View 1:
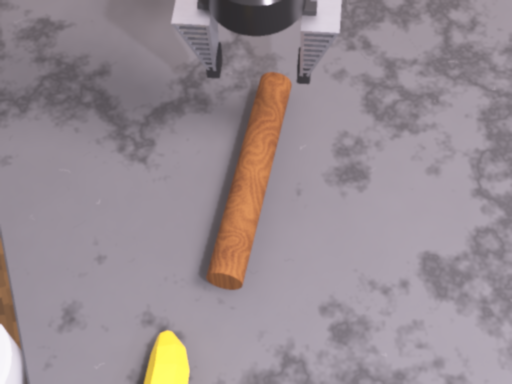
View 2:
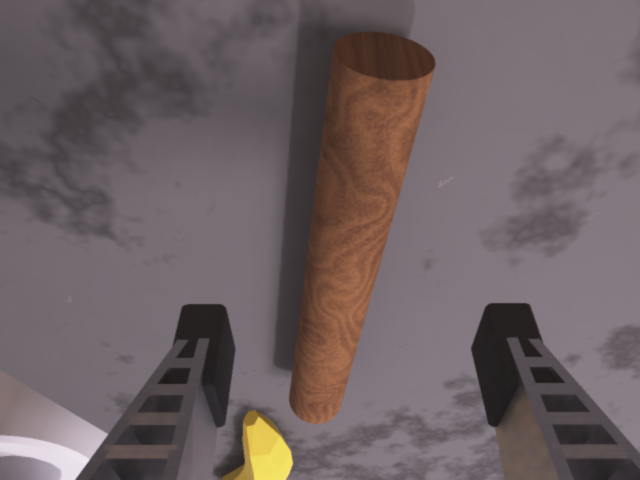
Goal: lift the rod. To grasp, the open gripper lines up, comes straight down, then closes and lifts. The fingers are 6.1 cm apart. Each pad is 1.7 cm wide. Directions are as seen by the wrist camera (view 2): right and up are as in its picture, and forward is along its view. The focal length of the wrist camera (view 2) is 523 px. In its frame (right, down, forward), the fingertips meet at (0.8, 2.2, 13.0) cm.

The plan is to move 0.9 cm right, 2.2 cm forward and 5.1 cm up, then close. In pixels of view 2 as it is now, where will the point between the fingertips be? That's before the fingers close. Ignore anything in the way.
(378, 139)

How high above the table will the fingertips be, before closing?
2.6 cm

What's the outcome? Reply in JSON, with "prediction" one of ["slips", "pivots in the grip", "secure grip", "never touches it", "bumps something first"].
{"prediction": "slips"}

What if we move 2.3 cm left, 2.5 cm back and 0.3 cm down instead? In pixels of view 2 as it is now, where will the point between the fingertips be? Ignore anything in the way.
(245, 364)

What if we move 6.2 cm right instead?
(603, 327)

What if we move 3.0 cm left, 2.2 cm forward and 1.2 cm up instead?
(244, 275)

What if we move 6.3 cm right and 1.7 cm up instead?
(608, 260)
